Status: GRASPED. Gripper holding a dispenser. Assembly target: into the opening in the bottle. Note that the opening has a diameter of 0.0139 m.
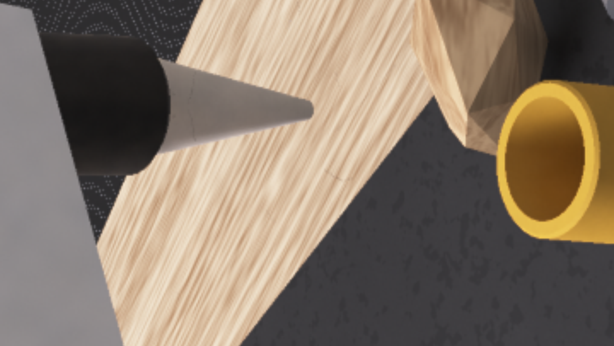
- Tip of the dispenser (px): [307, 110]
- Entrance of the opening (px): [543, 158]
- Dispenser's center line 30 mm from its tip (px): [71, 104]
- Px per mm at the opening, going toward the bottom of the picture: 9.0
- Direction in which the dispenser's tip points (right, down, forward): [0.87, 0.05, 0.48]
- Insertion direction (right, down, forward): [0.94, 0.11, 0.32]
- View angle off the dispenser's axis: 50.0 deg
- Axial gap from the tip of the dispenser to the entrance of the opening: 27.6 mm
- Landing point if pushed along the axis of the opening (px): [522, 131]

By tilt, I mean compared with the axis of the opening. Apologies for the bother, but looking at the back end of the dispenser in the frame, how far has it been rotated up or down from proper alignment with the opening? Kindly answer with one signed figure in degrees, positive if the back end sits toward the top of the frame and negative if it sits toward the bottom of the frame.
-3.5°

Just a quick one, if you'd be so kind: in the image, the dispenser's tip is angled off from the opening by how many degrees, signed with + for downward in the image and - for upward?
-3.5°

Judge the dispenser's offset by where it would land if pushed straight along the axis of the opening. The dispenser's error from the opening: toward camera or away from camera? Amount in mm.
Away from camera, 4.2 mm.

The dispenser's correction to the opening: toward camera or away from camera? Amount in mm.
Toward camera, 4.2 mm.

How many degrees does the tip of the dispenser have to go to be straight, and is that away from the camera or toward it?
10.1°, toward the camera

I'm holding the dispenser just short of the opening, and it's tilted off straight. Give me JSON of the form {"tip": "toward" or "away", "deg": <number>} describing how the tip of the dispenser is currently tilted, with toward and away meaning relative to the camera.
{"tip": "away", "deg": 10.1}
